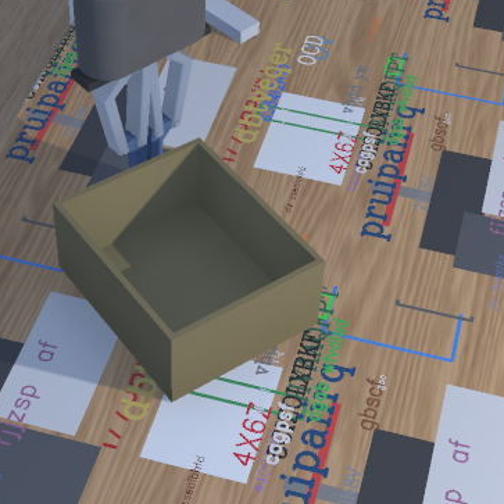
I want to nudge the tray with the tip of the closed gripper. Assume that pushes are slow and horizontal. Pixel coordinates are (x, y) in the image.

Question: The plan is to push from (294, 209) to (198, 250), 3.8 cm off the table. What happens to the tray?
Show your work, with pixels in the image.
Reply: In the image, it goes mostly left.
The center of mass is at (186, 271). Projected to the push's height, it's at (186, 253).
The push's line passes through the center of mass.
Pushing left, through the center of mass, slides it with almost no turn.
Answer: It slides along with almost no turn.
